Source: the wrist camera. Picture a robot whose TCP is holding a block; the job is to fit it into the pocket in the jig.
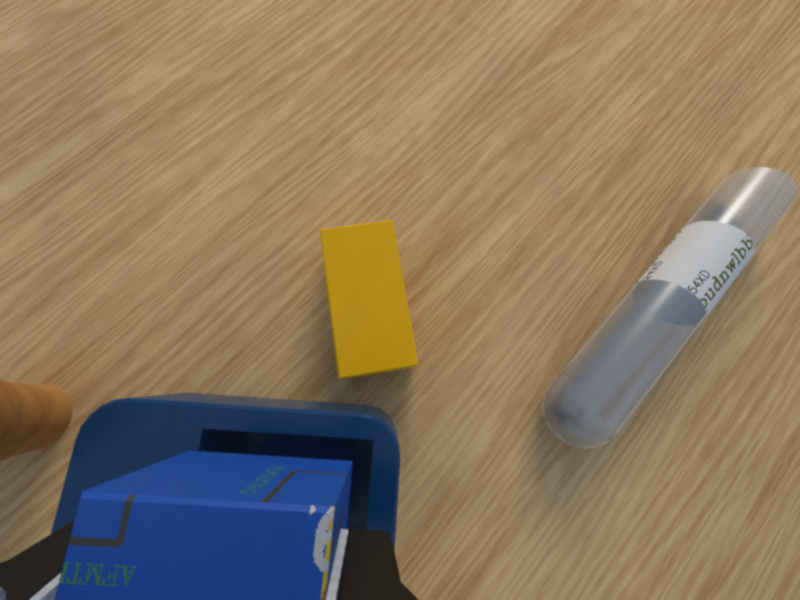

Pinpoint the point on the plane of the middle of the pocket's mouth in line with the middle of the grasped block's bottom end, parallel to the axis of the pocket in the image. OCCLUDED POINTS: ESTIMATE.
(271, 513)

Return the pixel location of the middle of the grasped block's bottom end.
(262, 524)

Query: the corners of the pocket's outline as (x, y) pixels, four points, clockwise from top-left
(202, 428), (373, 439), (361, 596), (173, 586)

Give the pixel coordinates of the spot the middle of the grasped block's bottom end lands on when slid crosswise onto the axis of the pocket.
(270, 519)

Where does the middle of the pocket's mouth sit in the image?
(278, 508)

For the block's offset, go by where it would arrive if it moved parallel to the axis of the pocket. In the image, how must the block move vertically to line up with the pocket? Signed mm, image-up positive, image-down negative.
+1.1 mm

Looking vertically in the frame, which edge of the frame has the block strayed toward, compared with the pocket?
The bottom edge

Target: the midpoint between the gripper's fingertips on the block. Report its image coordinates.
(236, 559)

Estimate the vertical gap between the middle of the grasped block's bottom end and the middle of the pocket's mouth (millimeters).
6.5

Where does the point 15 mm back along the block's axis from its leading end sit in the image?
(236, 555)
